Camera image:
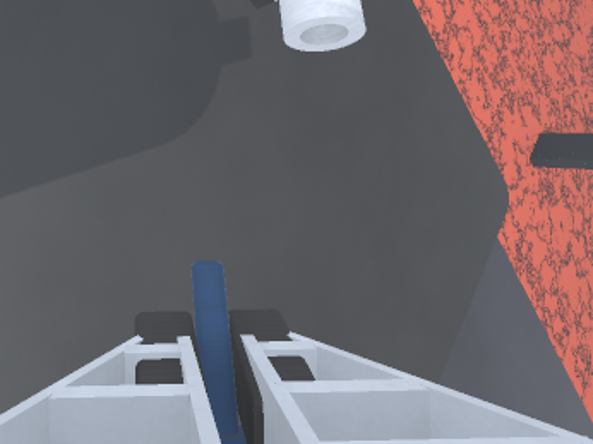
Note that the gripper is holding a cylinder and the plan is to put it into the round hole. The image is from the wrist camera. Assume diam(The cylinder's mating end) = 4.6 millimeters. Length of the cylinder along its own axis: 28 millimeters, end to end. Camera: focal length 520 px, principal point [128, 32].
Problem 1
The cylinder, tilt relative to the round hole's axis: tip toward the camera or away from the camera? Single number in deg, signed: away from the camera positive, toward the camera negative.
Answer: -1.1
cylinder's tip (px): [206, 261]
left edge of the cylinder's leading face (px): [194, 261]
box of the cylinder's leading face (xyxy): [194, 260, 219, 261]
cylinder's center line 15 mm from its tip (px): [217, 387]
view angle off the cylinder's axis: 86.9°
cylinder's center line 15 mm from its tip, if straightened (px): [211, 387]
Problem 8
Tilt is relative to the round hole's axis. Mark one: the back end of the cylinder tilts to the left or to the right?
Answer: right
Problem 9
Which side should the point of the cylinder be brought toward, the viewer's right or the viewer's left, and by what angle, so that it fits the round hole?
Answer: The viewer's right, 2.8°
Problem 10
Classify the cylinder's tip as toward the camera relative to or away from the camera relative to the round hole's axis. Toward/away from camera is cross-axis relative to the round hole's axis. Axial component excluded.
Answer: away
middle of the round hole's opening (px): [323, 34]
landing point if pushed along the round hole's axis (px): [200, 78]
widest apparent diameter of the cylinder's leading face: 24 px
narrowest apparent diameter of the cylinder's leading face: 1 px
